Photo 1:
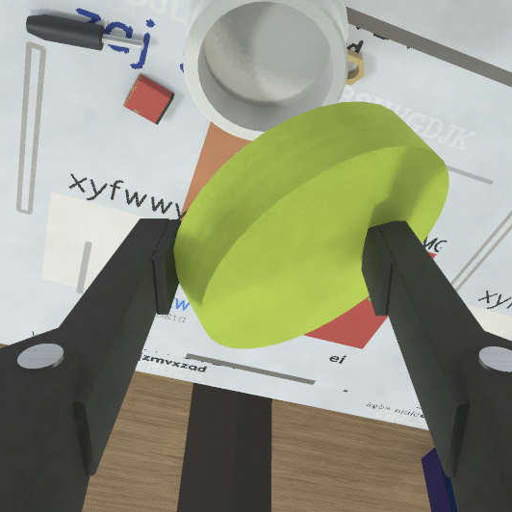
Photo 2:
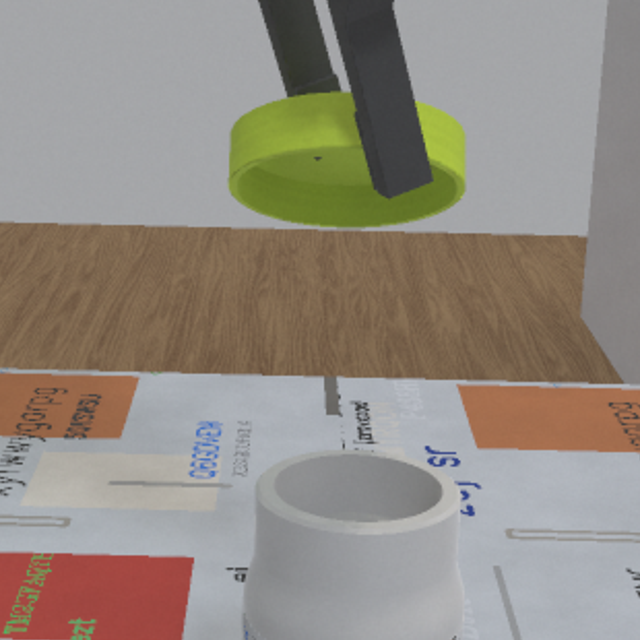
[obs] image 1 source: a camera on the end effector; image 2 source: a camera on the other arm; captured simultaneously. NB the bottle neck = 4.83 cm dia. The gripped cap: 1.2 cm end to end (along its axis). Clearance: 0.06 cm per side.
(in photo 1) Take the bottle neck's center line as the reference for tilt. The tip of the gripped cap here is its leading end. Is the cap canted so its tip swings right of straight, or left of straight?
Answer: Left
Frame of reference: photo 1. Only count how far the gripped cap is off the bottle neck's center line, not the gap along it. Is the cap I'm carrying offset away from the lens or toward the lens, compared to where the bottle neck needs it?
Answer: It's offset toward the lens.
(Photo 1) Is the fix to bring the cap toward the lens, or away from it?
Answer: Away from the lens, 3 mm.
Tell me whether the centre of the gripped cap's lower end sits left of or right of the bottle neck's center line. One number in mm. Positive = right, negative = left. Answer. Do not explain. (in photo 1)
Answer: 8
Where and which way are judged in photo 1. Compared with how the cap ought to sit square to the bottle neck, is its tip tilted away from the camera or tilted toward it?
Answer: Toward it
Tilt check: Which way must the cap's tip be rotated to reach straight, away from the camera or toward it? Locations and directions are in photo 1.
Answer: The tip must be rotated 12° away from the camera.
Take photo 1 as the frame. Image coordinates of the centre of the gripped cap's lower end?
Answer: (298,215)
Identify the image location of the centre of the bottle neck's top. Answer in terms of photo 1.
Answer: (265,72)
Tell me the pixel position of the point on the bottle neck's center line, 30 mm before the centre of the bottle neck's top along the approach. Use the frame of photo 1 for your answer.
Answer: (264,125)
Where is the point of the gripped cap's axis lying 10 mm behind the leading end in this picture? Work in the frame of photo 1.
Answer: (325,252)
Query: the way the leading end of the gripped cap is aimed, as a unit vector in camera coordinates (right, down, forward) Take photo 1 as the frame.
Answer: [-0.49, -0.72, 0.49]
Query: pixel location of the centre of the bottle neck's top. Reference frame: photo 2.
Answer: (358,486)
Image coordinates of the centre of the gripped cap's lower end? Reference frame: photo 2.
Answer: (346,190)
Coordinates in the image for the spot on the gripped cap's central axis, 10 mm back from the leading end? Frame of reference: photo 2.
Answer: (347,148)
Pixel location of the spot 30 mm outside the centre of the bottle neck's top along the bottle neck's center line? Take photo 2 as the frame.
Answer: (363,365)
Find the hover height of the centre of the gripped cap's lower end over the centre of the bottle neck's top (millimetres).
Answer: 69 mm
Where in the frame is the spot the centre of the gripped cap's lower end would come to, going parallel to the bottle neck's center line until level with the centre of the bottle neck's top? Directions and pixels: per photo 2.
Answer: (335,475)
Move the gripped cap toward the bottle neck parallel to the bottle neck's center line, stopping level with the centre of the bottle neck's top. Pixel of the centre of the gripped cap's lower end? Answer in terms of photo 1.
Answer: (291,63)
